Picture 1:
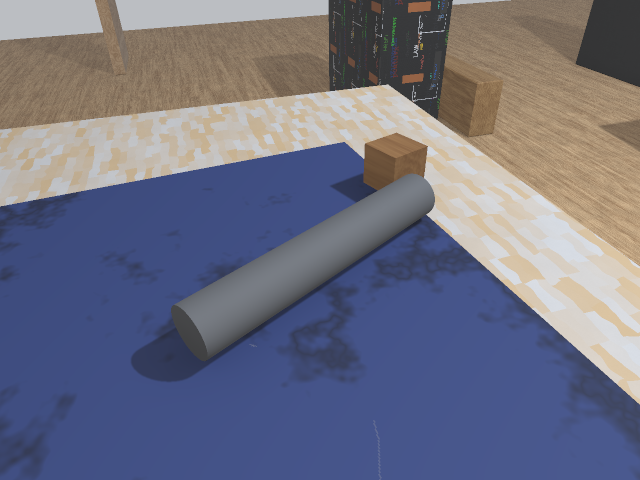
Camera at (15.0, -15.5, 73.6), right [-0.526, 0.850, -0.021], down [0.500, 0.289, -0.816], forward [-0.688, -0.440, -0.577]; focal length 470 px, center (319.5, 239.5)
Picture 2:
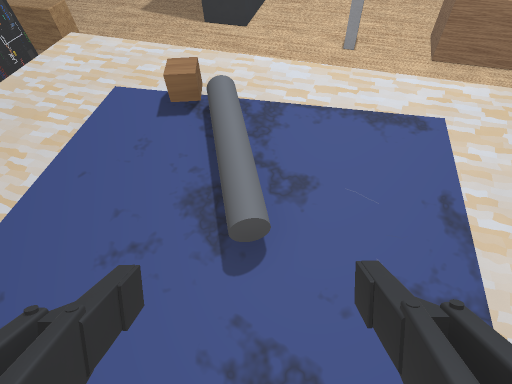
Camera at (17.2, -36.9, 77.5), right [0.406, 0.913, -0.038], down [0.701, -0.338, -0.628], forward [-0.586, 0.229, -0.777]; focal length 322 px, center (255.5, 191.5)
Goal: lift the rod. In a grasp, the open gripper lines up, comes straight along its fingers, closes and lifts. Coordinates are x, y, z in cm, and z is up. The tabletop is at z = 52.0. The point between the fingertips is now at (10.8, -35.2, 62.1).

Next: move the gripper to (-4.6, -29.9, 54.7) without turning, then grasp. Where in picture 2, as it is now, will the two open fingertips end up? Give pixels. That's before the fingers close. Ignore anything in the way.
(187, 159) and (293, 156)

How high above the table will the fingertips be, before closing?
2.7 cm

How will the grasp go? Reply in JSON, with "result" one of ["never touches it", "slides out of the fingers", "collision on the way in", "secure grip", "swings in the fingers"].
{"result": "secure grip"}

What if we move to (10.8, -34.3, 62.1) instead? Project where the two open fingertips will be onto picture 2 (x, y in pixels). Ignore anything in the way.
(160, 278) and (369, 274)

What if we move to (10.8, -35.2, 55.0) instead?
(175, 327) and (333, 325)

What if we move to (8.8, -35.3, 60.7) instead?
(141, 264) and (327, 260)

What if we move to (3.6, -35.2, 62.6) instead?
(116, 181) and (287, 176)
